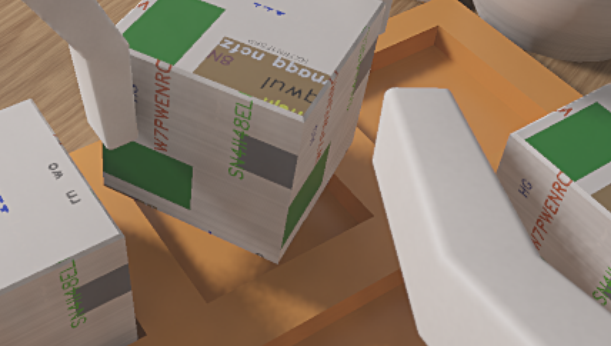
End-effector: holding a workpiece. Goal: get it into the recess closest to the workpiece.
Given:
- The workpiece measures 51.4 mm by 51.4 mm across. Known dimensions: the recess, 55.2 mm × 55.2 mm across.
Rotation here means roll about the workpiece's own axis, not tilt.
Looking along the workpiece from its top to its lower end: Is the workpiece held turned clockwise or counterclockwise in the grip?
Counterclockwise
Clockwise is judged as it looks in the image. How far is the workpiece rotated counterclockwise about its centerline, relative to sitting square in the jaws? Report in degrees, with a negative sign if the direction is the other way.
31
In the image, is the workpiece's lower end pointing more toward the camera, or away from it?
Away
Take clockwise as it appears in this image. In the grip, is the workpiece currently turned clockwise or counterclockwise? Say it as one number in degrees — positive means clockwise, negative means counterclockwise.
-31
